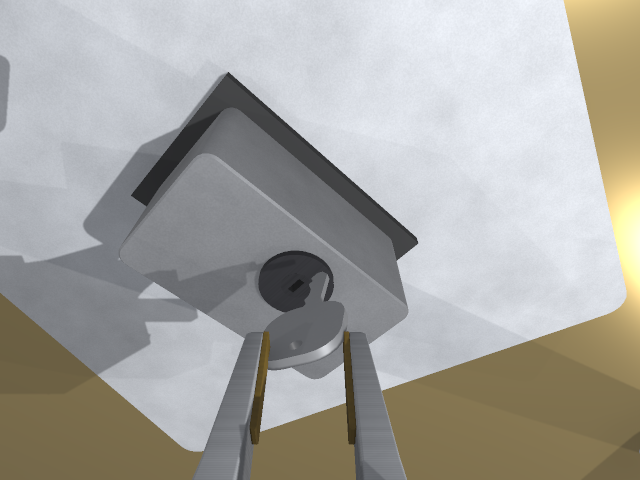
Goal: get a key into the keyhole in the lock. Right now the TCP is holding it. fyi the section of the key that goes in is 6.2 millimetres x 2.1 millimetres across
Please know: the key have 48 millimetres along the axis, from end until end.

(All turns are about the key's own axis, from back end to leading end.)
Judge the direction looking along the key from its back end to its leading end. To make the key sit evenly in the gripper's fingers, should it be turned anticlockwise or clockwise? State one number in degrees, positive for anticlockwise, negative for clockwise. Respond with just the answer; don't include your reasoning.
-21

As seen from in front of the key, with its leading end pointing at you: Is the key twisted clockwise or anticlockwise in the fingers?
Clockwise

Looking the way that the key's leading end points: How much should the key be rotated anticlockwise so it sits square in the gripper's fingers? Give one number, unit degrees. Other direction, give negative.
-21

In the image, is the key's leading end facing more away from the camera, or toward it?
Away
